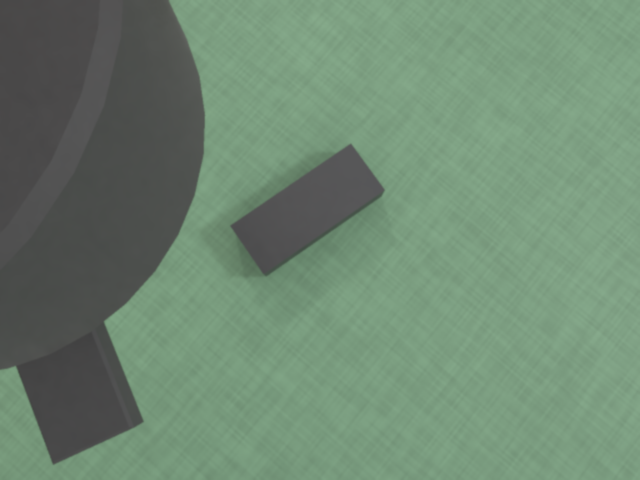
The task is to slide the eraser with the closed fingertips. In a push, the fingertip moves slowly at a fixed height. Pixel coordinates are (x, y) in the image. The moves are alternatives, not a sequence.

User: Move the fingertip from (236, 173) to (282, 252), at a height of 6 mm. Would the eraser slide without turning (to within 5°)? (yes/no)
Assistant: no

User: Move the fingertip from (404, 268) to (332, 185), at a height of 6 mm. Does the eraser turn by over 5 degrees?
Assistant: Yes.

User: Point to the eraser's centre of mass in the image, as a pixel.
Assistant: (308, 210)

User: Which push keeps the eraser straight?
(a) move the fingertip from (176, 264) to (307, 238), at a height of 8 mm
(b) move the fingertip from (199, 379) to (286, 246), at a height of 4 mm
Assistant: (b)

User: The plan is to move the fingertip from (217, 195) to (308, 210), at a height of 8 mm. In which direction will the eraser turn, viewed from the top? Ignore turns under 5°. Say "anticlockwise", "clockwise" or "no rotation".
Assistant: anticlockwise

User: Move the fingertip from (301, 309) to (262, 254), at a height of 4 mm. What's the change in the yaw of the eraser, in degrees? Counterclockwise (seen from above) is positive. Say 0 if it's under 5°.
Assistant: -20
